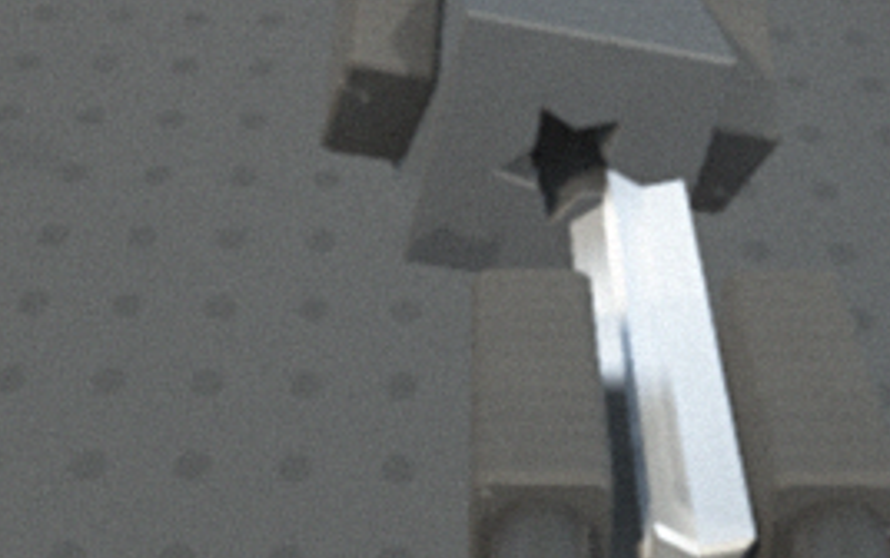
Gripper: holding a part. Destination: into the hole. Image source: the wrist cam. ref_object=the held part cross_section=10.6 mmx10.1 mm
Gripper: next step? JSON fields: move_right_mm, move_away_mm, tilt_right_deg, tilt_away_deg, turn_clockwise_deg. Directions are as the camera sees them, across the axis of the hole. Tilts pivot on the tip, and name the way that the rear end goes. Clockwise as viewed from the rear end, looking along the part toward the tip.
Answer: {"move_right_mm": -4.3, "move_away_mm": -0.4, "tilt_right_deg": 7, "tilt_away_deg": -2, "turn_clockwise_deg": 3}

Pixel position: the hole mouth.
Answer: (566, 163)

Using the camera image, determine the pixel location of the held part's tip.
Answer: (633, 214)

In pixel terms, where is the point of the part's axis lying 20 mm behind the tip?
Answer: (656, 368)

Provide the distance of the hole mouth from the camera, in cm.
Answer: 14.3 cm

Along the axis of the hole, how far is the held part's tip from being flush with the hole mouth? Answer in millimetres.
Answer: 11.1 mm

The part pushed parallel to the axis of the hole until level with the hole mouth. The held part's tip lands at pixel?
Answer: (611, 153)
